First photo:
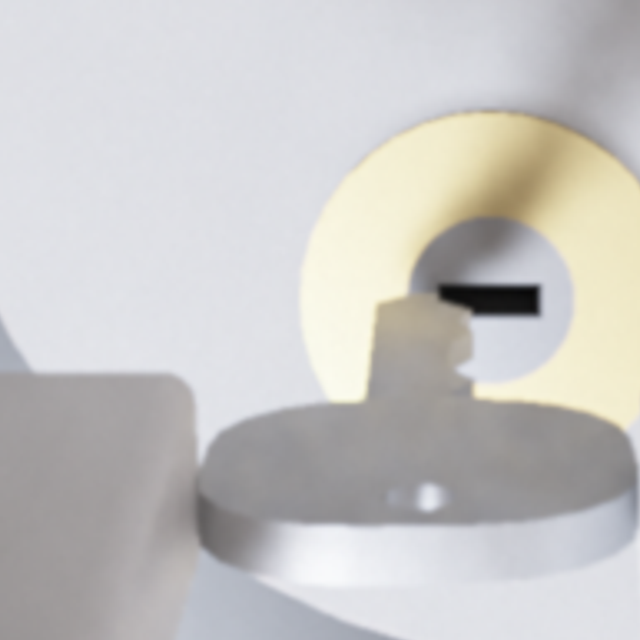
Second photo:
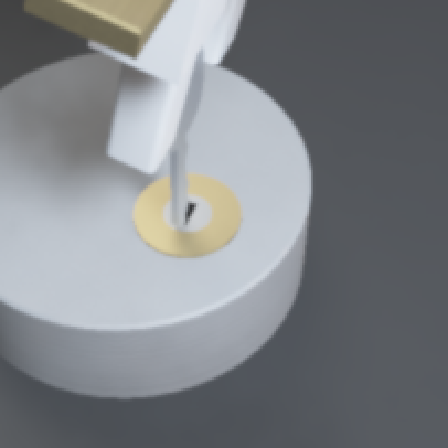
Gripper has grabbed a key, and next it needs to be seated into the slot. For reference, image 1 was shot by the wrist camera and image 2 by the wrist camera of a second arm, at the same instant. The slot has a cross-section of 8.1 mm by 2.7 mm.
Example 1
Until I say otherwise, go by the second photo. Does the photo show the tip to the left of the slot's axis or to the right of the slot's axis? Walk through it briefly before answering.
Tip at (180, 223), slot at (187, 213)
Gap along the axis ≈ 1.5 mm
Pushed straight in, it lands at (180, 226)
Its miss has a component of 7.5 px to the left
Scale that way ≈ 3.66 px/mm
Offset = 7.5 / 3.66 = 2.0 mm
Final answer: left

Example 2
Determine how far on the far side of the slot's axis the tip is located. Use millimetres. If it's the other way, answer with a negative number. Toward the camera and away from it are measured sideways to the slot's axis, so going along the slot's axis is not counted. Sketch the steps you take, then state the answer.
The second photo: tip at (180, 223), slot at (187, 213)
The first photo: tip at (423, 305), slot at (490, 300)
Let g be the gap along the axis, d the offset away from the second photo's camera, and s the offset to the right in the second photo
s ≈ -2.0 mm
In the second photo it looks -2.7 mm out along the axis: 0.65 g + 0.76 d = -2.7
In the first photo it looks -5.1 mm across the axis (right is positive): 0.86 d + 0.51 s = -5.1
Solving: g = 1.4 mm, d = -4.7 mm
Final answer: -4.7
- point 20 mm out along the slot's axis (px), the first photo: (482, 368)
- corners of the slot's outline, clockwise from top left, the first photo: (438, 283), (542, 283), (542, 317), (438, 317)
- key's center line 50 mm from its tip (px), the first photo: (419, 512)
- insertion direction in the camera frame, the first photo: [0.00, -0.09, 1.00]
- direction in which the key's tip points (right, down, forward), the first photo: [-0.05, -0.08, 1.00]
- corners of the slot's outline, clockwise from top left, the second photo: (188, 201), (197, 204), (186, 225), (177, 222)
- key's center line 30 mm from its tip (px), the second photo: (179, 141)
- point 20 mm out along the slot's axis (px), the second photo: (186, 163)
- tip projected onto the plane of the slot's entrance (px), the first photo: (424, 301)

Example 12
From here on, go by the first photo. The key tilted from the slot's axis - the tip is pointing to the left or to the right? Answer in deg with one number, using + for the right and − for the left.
-3

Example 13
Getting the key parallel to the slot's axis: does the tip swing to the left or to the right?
right
